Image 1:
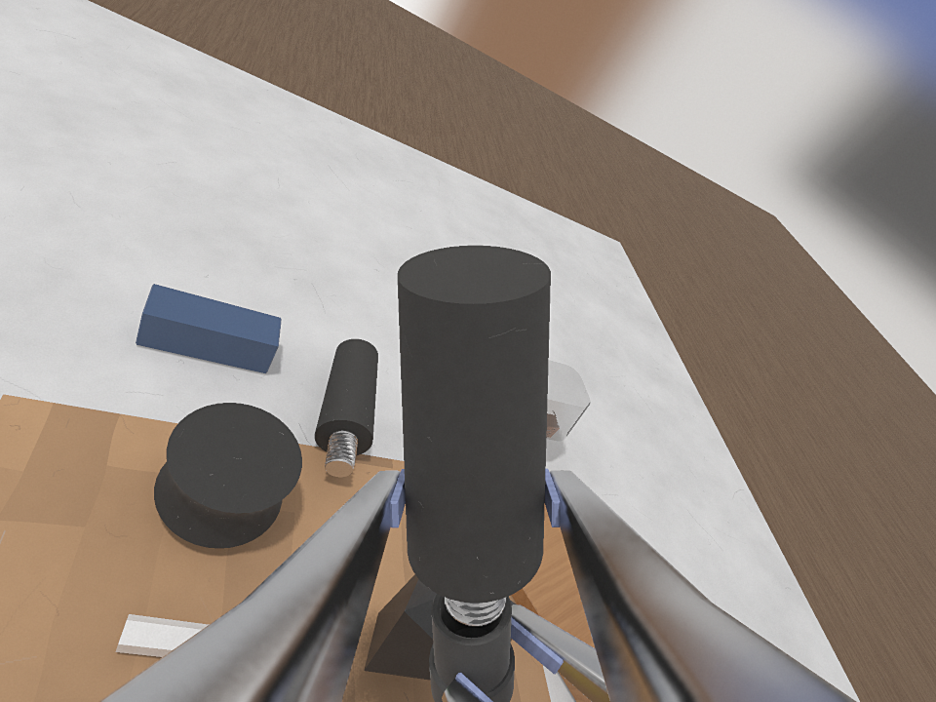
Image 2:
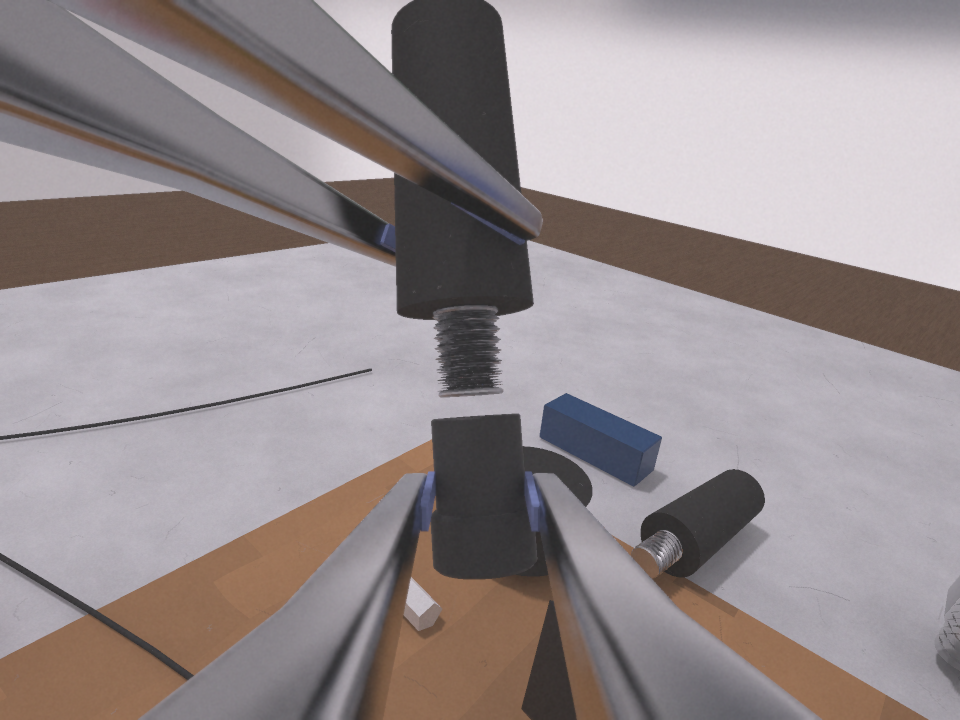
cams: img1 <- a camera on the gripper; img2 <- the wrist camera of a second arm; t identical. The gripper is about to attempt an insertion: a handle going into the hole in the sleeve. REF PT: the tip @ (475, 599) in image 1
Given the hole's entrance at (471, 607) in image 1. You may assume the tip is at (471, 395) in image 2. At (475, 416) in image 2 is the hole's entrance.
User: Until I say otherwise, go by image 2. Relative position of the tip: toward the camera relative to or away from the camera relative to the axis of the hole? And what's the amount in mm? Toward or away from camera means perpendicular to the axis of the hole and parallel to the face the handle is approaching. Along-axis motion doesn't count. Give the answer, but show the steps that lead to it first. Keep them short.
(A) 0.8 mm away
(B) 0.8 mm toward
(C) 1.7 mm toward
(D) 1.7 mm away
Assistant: Image 2: tip at (471, 395), hole at (475, 416)
Image 1: tip at (475, 599), hole at (471, 607)
Let g be the gap along the axis, d the offset away from image 2's camera, and s the offset to the right in image 2
s ≈ -0.7 mm
In image 2 it looks 5.0 mm out along the axis: 1.0 g + 0.01 d = 5.0
In image 1 it looks 1.0 mm across the axis (right is positive): -0.82 d + 0.58 s = 1.0
Solving: g = 5.0 mm, d = -1.7 mm
Answer: C
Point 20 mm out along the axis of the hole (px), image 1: (471, 554)
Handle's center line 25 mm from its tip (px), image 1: (475, 530)
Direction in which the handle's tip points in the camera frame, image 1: [0.01, 0.87, 0.50]
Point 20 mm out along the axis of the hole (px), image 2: (470, 332)
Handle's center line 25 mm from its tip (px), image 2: (464, 290)
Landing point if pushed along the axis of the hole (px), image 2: (472, 416)
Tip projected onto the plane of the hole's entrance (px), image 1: (475, 612)
